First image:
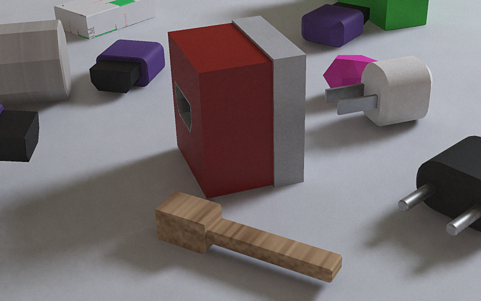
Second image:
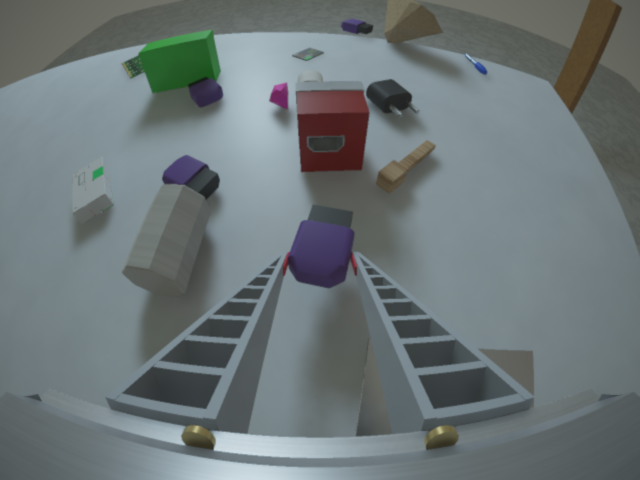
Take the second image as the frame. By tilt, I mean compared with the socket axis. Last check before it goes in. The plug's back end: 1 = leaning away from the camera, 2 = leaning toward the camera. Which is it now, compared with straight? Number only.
2

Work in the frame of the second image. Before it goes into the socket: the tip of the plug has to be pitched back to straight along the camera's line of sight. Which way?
Toward the lens

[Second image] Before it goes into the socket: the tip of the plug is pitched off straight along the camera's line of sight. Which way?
Away from the lens

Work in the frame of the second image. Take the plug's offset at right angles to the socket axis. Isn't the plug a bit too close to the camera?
No

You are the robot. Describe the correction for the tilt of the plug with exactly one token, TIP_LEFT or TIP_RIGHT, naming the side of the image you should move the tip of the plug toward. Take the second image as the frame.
TIP_LEFT
